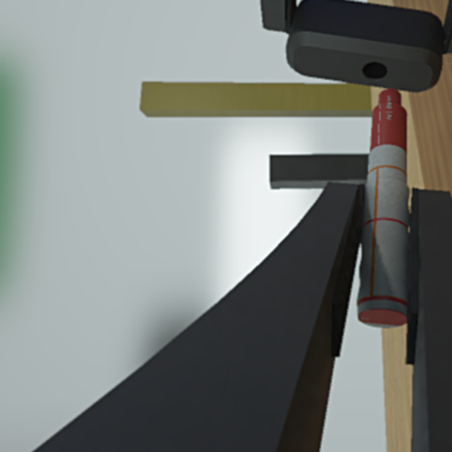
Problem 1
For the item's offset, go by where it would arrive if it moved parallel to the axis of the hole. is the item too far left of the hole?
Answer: no

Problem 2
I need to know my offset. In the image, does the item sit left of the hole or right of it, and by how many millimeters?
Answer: Right of it, 4.0 mm

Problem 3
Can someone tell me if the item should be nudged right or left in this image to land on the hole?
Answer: It should be nudged left.

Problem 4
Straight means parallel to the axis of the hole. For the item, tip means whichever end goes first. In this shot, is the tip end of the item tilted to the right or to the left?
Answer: It's tilted to the left.

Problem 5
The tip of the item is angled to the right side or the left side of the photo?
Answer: It is angled to the left side.

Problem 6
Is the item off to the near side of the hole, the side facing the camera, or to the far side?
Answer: near
